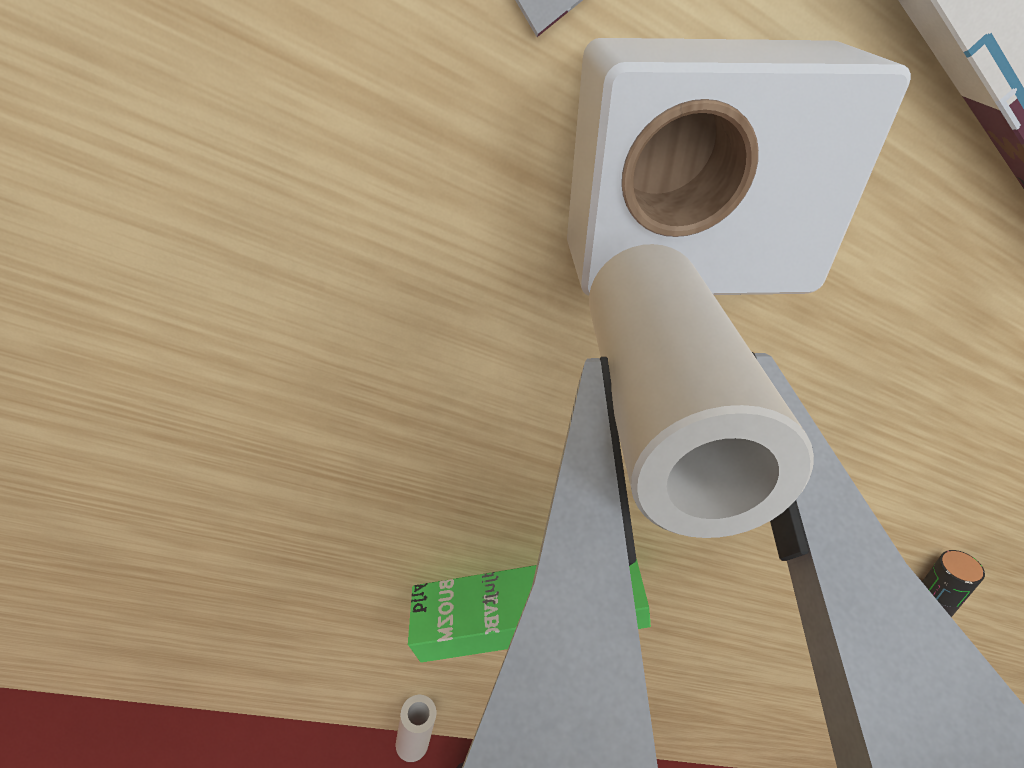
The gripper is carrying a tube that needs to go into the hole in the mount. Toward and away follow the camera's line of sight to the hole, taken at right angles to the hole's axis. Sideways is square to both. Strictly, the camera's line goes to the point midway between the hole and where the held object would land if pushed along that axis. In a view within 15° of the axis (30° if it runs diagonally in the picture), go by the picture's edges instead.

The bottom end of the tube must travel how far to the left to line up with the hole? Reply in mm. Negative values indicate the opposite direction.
-20.1
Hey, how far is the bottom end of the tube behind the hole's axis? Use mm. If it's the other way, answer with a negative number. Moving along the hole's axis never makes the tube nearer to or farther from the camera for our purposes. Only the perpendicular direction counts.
3.7
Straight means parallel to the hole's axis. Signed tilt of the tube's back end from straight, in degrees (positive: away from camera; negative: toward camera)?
-7.5°
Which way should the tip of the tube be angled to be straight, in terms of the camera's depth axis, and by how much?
Toward the camera, 7.5°
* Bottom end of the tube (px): [644, 297]
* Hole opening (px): [690, 174]
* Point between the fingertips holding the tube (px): [672, 363]
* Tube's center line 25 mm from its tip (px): [672, 364]
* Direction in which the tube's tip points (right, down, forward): [0.01, -0.56, 0.83]
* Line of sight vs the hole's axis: 28.0 degrees
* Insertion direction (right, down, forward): [-0.06, -0.64, 0.76]
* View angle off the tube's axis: 27.8 degrees
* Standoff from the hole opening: 24.7 mm
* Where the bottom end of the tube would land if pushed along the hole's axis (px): [618, 240]
